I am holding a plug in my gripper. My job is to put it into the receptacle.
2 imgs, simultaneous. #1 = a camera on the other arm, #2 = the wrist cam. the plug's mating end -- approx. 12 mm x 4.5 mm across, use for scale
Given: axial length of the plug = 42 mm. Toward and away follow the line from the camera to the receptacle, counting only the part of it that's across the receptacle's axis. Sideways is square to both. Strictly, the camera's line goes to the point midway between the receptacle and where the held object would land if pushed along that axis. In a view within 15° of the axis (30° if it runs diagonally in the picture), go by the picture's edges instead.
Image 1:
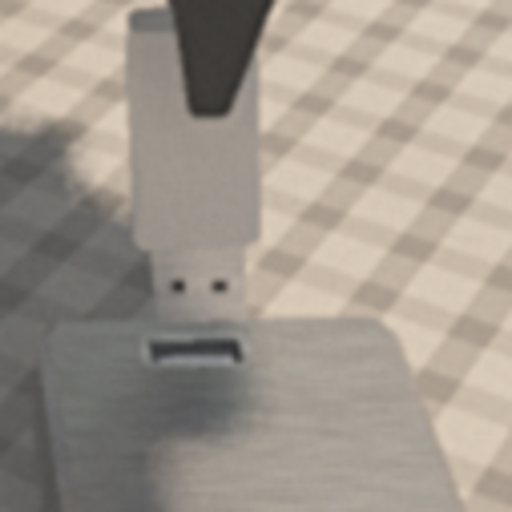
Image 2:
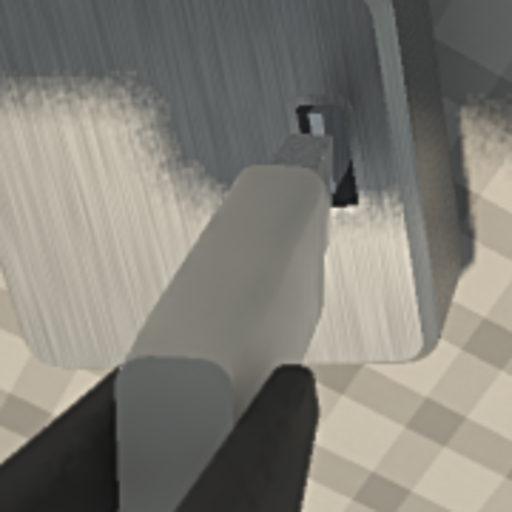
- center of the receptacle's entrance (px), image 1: [195, 351]
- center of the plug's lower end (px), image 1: [200, 314]
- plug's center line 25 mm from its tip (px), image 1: [194, 145]
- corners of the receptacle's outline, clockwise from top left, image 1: [146, 340], [239, 338], [245, 362], [152, 364]
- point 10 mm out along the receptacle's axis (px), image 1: [202, 291]
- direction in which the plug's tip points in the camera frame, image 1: [0.08, 0.87, 0.49]
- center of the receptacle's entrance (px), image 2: [328, 156]
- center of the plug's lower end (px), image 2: [309, 187]
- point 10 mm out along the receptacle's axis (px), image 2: [298, 207]
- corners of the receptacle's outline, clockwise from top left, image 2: [295, 105], [342, 103], [360, 206], [314, 207]
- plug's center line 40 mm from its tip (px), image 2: [187, 432]
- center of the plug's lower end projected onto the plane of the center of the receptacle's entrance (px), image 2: [327, 156]
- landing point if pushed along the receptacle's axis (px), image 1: [195, 351]
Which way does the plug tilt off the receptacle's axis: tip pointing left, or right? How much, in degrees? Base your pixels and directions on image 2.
left, 1.6 degrees
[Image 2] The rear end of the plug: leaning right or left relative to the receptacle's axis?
right
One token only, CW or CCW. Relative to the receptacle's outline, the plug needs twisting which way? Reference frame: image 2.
CCW
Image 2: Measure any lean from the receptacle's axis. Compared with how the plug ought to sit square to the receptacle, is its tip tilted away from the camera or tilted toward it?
Away from the camera
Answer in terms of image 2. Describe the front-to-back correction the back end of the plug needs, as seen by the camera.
Leaning away from the camera
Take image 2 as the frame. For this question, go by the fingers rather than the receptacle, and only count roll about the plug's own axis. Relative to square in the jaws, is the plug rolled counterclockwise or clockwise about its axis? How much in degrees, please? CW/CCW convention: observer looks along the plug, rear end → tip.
clockwise, 6.3 degrees
